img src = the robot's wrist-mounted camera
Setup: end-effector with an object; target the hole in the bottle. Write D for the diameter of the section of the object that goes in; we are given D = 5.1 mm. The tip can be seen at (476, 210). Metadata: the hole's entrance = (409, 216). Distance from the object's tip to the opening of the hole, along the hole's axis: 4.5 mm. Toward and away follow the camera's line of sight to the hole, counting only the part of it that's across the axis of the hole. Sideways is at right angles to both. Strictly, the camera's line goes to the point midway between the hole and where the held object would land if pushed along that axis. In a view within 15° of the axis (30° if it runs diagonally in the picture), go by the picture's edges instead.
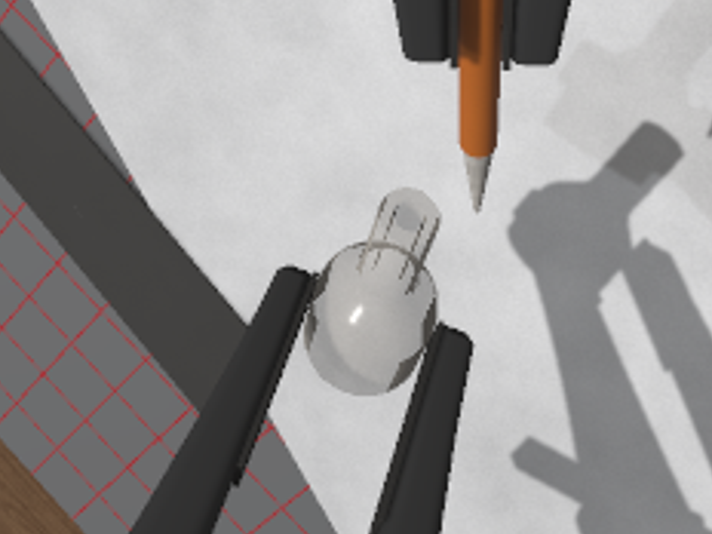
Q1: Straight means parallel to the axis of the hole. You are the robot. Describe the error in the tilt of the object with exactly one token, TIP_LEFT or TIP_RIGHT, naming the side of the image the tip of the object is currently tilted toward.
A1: TIP_RIGHT
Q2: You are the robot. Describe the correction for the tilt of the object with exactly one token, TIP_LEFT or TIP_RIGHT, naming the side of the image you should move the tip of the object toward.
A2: TIP_LEFT
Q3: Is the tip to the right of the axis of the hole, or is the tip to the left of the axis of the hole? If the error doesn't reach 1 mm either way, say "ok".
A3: right
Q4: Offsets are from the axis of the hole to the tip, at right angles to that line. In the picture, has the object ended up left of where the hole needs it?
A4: No
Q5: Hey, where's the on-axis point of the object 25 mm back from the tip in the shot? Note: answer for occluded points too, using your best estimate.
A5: (478, 129)
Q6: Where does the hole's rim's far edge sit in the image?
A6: (415, 202)
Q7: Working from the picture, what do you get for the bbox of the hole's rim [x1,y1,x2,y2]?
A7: [393, 201, 425, 231]
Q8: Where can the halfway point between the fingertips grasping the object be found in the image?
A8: (480, 36)
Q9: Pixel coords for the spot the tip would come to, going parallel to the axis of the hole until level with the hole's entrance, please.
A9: (471, 223)
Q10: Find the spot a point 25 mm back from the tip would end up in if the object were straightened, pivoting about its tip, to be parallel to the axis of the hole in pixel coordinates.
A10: (513, 132)
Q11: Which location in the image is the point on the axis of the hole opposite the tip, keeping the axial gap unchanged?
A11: (414, 203)
